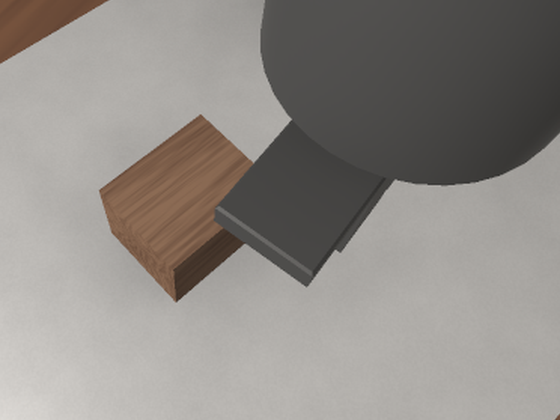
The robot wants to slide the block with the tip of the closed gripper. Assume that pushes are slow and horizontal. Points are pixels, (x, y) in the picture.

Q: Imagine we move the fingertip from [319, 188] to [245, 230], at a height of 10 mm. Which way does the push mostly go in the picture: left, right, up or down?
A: left

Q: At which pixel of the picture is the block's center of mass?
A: [188, 210]

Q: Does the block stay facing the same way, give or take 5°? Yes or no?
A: No
